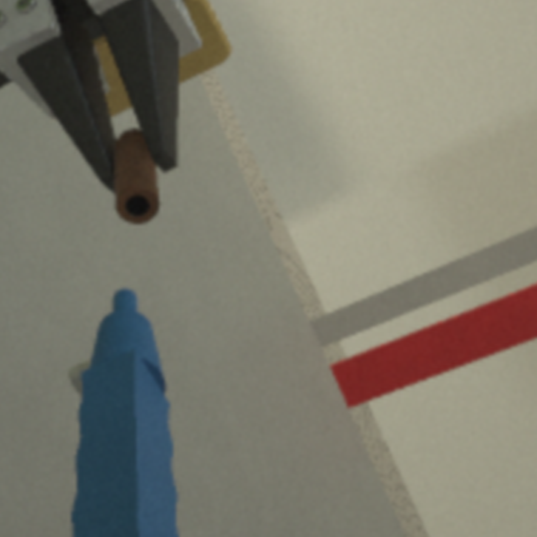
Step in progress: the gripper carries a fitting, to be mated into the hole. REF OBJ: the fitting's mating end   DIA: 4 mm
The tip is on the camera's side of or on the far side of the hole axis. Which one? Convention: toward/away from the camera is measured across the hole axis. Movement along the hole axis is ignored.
Far side

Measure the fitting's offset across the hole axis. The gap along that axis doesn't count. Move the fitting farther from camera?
No

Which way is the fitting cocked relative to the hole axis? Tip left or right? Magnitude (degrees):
0°

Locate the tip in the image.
(124, 298)

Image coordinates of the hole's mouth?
(137, 206)

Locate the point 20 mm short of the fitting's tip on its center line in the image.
(125, 400)

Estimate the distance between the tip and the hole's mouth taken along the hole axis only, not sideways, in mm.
22.3 mm

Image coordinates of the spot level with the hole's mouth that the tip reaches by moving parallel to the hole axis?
(124, 218)
